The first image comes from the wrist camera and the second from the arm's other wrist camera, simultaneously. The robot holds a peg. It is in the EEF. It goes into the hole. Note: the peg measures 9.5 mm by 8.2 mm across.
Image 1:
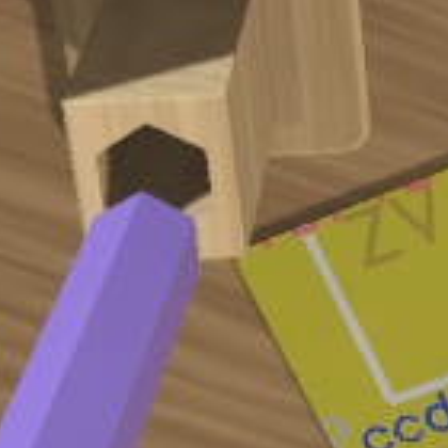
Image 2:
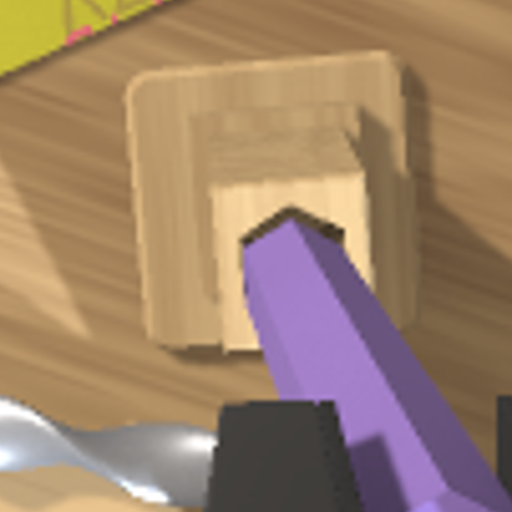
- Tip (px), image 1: (147, 244)
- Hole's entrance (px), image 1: (154, 182)
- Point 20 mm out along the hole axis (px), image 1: (122, 289)
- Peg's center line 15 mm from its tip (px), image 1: (112, 330)
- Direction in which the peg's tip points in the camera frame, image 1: [0.05, -0.55, 0.83]
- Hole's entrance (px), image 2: (294, 263)
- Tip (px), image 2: (292, 274)
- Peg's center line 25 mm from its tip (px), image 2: (325, 338)
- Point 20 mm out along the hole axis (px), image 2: (305, 311)
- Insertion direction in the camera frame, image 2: [0.01, -0.18, 0.98]
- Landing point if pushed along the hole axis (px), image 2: (287, 252)
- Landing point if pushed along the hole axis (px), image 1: (162, 193)

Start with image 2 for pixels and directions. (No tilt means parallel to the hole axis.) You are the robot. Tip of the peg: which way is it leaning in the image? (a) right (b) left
b

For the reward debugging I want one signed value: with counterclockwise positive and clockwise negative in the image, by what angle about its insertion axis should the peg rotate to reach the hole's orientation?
3°

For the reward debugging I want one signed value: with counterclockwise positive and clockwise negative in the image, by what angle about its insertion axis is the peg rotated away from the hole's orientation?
-3°

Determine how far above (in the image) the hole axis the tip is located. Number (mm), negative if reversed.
1.0

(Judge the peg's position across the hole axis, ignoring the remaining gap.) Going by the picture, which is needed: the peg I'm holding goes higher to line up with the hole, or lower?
lower

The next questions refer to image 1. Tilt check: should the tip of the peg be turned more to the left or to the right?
left

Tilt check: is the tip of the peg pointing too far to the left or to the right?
right
